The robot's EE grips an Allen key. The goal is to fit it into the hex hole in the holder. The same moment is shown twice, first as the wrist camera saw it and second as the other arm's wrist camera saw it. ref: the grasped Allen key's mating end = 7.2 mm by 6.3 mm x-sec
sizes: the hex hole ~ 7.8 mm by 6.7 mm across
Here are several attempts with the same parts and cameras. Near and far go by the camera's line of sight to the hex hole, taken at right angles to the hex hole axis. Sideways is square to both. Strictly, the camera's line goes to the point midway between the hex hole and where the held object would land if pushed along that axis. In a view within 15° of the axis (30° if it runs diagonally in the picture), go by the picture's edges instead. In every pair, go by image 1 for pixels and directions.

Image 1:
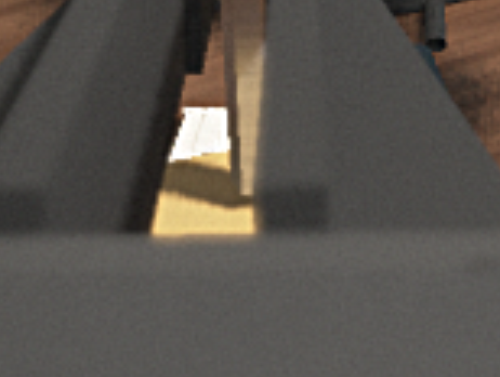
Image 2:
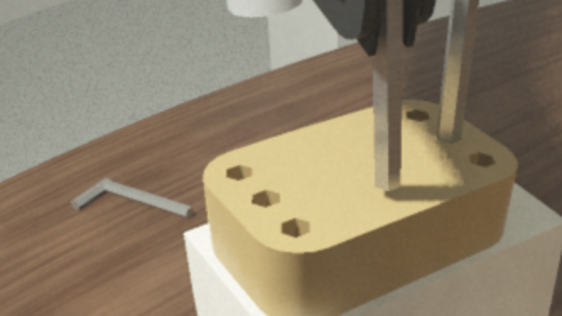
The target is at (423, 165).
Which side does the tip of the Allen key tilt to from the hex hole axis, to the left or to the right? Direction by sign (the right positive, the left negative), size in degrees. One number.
-5
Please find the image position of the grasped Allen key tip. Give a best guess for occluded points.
(254, 180)
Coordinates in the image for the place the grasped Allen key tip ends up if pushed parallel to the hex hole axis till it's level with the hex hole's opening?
(257, 194)

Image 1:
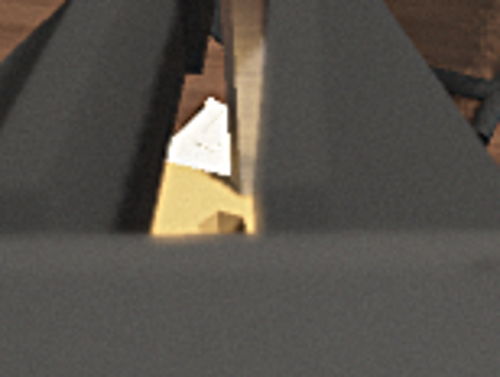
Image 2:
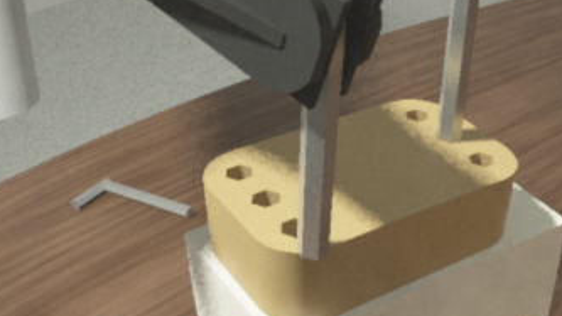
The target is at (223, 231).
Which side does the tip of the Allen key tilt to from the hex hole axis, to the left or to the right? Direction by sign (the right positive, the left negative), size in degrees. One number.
3
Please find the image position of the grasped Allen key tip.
(254, 180)
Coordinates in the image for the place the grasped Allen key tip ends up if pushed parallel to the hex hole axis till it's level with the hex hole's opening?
(254, 182)

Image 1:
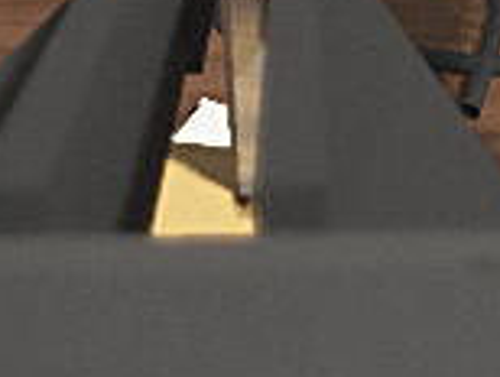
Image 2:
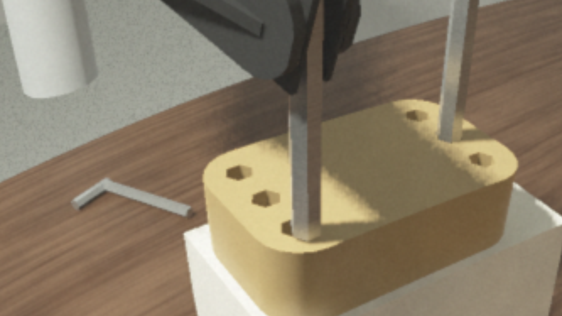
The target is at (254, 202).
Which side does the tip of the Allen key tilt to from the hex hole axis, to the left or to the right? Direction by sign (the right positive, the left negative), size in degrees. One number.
0
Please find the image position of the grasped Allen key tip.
(255, 180)
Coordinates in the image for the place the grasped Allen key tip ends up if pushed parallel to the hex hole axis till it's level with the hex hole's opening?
(255, 183)

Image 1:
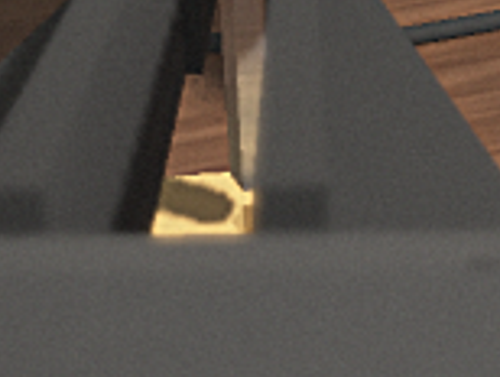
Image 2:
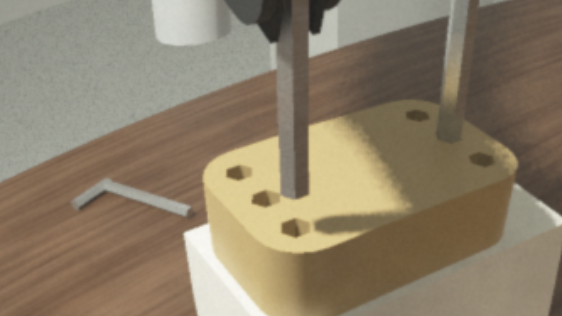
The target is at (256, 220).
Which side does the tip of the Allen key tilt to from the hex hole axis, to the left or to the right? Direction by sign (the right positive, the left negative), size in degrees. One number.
0
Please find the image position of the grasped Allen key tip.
(254, 176)
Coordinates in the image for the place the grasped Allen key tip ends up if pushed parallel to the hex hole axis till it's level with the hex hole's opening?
(256, 219)

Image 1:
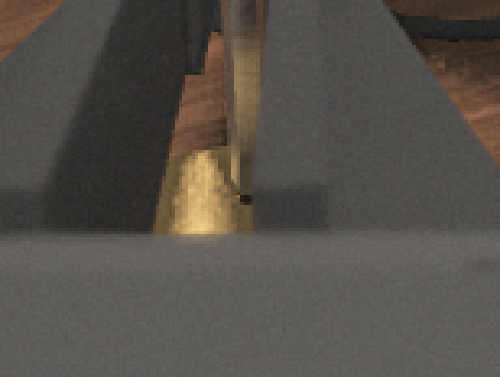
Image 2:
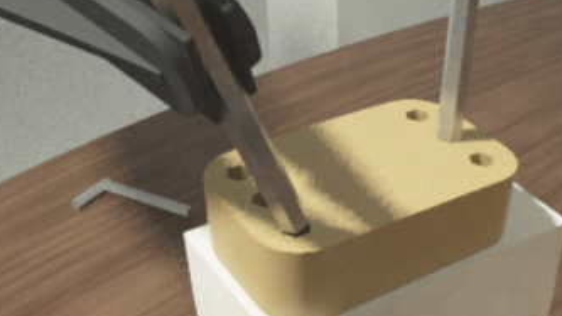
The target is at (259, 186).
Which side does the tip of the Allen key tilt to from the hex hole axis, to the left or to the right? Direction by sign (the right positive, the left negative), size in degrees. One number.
-18
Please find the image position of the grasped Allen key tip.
(255, 180)
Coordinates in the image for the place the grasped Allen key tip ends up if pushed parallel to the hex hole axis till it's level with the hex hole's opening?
(258, 186)

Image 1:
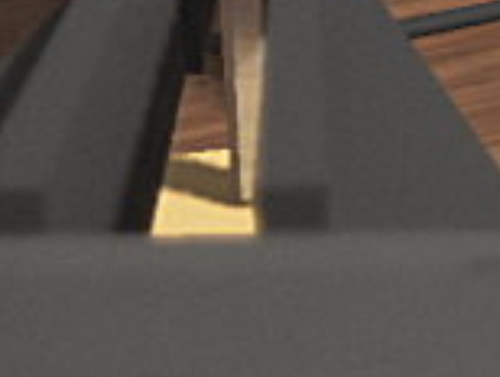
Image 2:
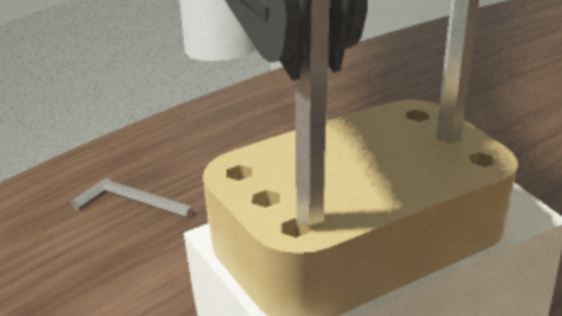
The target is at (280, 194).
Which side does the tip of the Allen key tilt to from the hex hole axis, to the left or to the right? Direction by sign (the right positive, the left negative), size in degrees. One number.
0
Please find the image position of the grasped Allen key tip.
(254, 186)
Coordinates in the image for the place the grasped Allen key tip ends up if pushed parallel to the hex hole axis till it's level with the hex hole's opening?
(255, 194)
